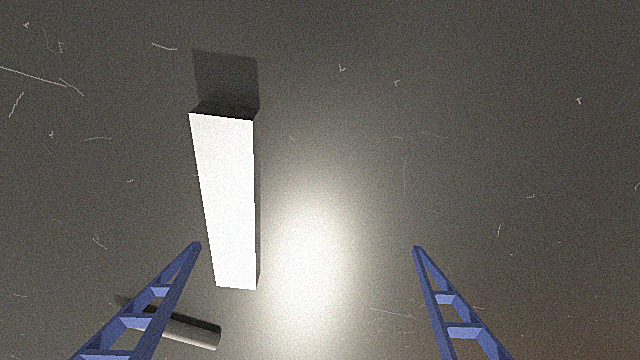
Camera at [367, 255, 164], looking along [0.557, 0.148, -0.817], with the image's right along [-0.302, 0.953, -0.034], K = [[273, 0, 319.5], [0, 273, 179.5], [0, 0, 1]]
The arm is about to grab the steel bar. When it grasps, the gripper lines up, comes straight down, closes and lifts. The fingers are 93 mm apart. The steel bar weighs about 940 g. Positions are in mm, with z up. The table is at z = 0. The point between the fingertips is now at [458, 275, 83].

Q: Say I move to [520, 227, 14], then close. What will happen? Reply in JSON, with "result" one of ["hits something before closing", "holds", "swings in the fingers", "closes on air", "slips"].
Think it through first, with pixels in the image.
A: Open fingertips: [167, 211] and [290, 213]
Their height above the table: 14 mm
Way in: clear.
The fingers overlap it by 7 mm from their tips.
Width at the pads: 36 mm
Once gripped, the pads press on it about 5° from head-on.
Weight: about 940 g
Center of mass: [234, 213], 4 mm horizontally from the middle of where it's gripped
The pads can hold that.
Answer: {"result": "holds"}

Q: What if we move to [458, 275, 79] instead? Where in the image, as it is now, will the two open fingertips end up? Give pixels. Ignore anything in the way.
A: [204, 237] and [410, 241]

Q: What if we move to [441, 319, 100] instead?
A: [303, 275] and [551, 281]

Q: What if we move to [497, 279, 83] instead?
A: [205, 293] and [383, 298]

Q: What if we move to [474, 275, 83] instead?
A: [199, 266] and [395, 270]

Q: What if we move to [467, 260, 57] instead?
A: [190, 210] and [366, 213]

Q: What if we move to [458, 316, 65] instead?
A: [295, 236] and [477, 240]

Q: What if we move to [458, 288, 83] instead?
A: [230, 251] and [439, 255]
